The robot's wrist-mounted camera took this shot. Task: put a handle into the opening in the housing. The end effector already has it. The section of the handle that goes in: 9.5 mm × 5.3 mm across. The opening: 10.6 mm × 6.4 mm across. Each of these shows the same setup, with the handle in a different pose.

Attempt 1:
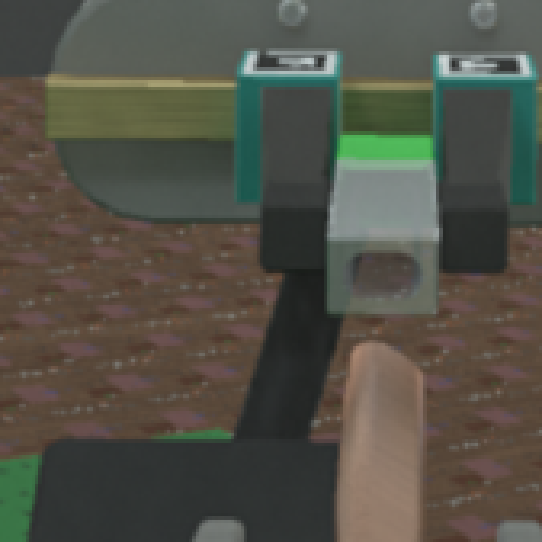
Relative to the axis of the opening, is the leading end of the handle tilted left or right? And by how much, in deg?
0.6° right
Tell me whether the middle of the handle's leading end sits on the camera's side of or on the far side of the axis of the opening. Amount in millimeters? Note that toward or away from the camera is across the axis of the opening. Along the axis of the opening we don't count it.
1 mm to the far side
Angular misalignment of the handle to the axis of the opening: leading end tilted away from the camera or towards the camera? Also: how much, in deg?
0.7° away
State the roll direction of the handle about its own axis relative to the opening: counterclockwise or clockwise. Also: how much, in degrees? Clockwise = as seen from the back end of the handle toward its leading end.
30.4° clockwise
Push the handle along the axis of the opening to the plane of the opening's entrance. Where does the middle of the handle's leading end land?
[388, 286]
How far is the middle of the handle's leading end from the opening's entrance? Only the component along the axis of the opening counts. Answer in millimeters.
26 mm

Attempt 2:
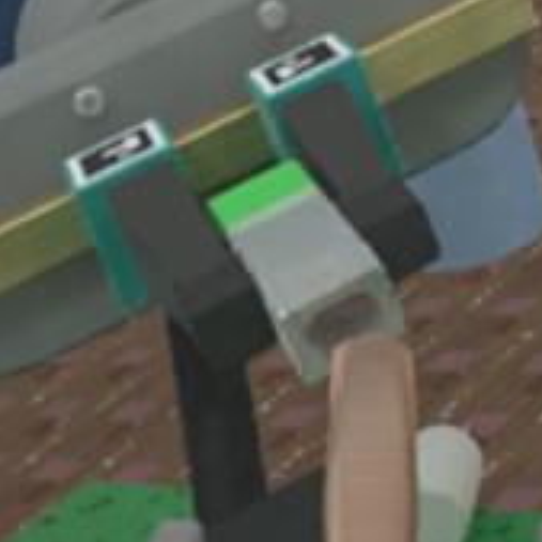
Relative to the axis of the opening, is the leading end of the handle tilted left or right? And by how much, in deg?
15.6° right
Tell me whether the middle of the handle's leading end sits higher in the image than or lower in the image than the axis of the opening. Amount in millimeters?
4 mm higher
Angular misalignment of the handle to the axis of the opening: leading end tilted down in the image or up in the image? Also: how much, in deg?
0.6° up
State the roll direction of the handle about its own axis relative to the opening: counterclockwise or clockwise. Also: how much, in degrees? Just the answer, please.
22.8° clockwise
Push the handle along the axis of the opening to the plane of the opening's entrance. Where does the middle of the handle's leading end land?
[334, 295]
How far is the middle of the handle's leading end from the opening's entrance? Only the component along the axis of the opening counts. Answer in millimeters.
19 mm

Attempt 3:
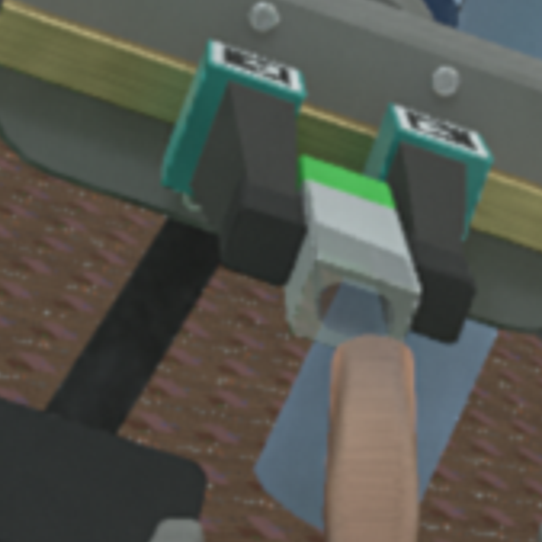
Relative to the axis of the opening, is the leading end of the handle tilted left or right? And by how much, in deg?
5.0° right
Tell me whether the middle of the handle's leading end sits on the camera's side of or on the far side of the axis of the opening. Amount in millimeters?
2 mm to the camera's side
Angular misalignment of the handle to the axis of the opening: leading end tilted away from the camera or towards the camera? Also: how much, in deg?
0.5° towards
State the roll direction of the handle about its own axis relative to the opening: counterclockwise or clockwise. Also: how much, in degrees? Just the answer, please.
19.9° counterclockwise
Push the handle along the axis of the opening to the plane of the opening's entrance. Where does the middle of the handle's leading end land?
[360, 292]
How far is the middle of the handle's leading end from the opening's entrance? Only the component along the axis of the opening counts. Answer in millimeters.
20 mm

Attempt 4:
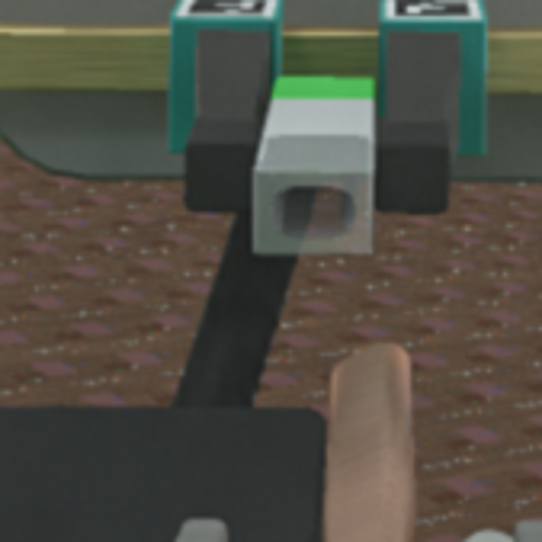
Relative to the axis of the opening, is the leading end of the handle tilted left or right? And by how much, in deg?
0.0°
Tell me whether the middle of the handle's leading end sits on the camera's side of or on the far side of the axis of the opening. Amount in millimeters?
15 mm to the far side
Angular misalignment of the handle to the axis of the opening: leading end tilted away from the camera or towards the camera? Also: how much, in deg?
0.0°
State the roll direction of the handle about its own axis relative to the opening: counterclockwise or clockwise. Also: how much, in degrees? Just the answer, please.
23.8° counterclockwise
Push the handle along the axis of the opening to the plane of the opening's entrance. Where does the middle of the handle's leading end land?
[371, 332]
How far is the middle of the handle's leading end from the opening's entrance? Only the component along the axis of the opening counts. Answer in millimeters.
9 mm

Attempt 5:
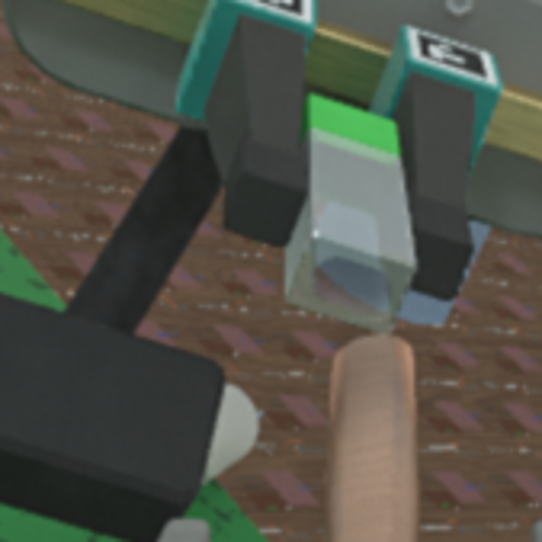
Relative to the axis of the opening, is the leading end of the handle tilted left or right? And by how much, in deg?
2.3° right
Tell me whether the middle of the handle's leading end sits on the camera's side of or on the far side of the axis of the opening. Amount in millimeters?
4 mm to the camera's side
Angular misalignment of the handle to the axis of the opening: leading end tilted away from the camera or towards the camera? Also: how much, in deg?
6.5° away
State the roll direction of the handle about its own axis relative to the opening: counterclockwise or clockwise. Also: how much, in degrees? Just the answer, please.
31.5° counterclockwise
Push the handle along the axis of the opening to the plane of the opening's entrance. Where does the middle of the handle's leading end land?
[365, 255]
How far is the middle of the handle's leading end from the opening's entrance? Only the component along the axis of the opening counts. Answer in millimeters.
25 mm

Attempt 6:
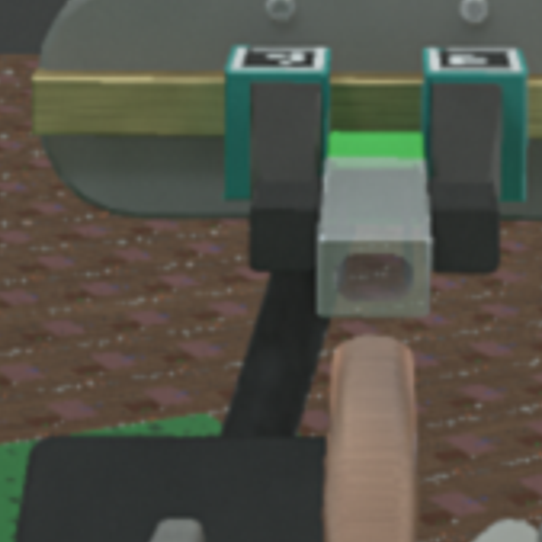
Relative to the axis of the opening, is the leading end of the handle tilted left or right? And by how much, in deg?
0.0°
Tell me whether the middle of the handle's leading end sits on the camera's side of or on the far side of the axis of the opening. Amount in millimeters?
0 mm
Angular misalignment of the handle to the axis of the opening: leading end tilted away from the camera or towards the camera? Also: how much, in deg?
0.0°
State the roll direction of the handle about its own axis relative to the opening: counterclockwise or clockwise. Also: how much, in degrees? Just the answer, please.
0.0°
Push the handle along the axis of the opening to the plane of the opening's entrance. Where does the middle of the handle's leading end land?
[374, 277]
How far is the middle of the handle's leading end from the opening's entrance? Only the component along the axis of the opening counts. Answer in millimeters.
24 mm

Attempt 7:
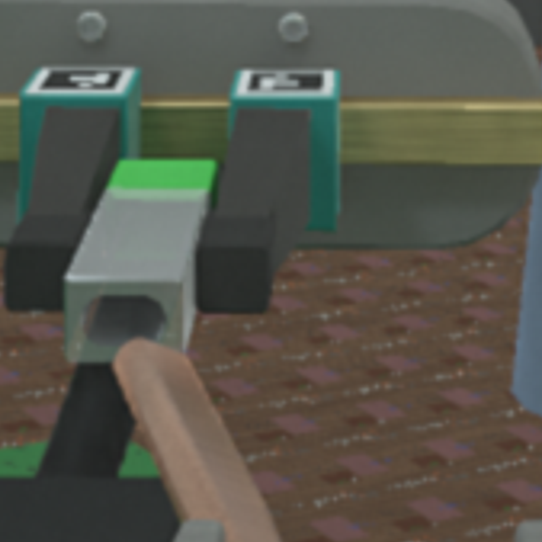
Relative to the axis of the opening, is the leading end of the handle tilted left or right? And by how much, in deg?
16.5° left
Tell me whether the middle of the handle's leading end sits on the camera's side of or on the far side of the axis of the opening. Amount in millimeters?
2 mm to the camera's side
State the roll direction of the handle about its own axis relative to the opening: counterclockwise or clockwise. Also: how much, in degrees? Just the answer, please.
25.3° clockwise
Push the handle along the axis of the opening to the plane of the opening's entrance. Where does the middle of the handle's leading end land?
[158, 317]
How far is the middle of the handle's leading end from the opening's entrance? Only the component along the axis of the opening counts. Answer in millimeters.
12 mm
